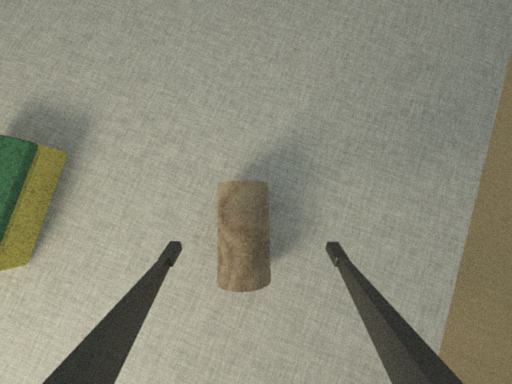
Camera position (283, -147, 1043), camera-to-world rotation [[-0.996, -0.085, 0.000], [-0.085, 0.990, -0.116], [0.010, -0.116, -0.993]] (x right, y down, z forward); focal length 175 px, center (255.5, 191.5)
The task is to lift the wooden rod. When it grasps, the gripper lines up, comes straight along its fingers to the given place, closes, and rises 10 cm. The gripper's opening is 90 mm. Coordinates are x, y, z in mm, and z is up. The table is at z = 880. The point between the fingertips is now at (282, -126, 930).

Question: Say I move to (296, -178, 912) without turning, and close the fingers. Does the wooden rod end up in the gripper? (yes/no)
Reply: no

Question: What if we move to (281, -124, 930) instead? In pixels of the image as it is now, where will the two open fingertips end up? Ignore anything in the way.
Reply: (183, 249) and (327, 249)

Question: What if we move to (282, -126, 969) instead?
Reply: (143, 262) and (363, 262)
